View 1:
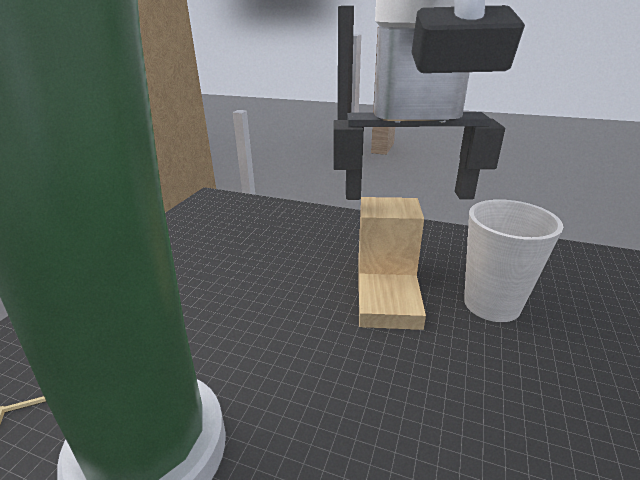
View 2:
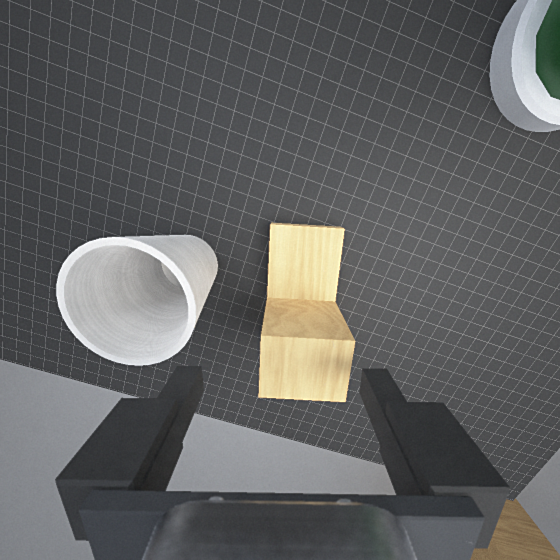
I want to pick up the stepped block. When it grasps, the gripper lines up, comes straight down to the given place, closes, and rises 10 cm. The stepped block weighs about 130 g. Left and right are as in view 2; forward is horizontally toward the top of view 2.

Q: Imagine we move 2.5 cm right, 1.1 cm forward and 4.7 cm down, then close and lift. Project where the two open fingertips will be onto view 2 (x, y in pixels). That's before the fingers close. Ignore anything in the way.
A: (257, 319) and (378, 320)

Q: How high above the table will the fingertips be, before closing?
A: 4.0 cm

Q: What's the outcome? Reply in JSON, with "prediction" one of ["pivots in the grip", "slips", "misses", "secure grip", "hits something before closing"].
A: {"prediction": "secure grip"}
